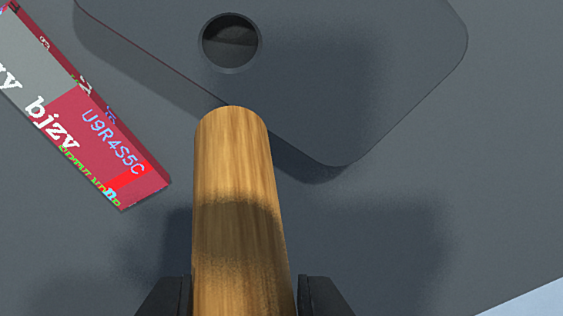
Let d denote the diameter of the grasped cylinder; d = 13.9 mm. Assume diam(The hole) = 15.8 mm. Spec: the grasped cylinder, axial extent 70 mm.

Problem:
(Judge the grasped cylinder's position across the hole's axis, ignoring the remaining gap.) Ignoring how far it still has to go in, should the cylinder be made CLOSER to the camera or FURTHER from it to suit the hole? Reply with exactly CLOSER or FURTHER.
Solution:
FURTHER

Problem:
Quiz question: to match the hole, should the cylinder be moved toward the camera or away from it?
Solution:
Away from it

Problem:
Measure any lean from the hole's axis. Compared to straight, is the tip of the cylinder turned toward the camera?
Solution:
No

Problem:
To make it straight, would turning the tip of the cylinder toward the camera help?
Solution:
Yes

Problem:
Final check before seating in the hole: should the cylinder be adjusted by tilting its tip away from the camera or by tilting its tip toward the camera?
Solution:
It should be adjusted by tilting its tip 2.4° toward the camera.

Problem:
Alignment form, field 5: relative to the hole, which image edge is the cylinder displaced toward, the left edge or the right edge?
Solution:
Left edge

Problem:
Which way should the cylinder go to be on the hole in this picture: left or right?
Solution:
right
